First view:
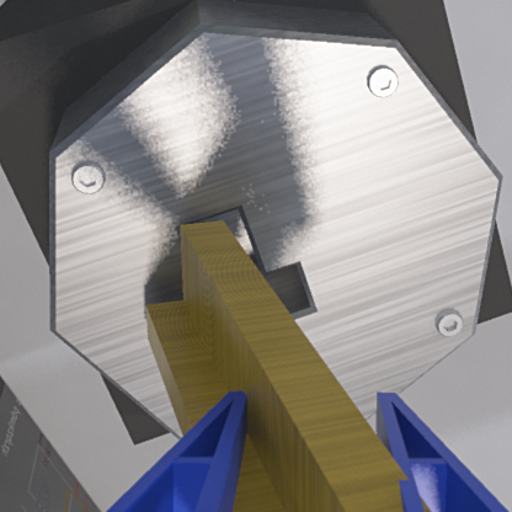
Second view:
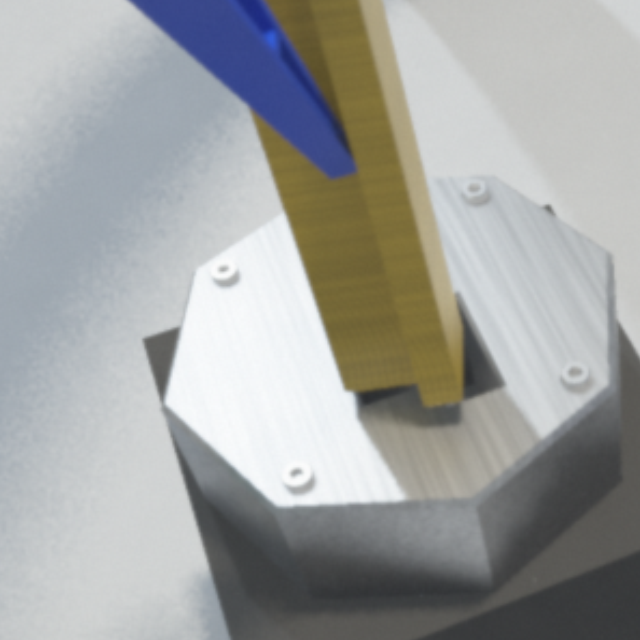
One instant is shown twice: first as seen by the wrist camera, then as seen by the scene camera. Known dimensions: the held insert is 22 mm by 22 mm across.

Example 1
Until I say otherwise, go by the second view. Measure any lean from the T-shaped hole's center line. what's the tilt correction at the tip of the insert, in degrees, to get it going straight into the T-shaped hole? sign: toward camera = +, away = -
-10°

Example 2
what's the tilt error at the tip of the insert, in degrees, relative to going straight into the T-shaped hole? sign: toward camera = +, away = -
+10°

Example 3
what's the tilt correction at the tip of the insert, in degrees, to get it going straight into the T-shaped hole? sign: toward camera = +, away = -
-10°

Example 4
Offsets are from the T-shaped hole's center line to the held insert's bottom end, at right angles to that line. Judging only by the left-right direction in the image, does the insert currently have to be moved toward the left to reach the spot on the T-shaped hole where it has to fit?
No

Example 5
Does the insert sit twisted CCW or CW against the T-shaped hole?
It sits twisted 18° CW.

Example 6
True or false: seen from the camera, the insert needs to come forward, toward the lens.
False

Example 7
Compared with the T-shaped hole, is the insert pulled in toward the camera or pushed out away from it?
Pulled in
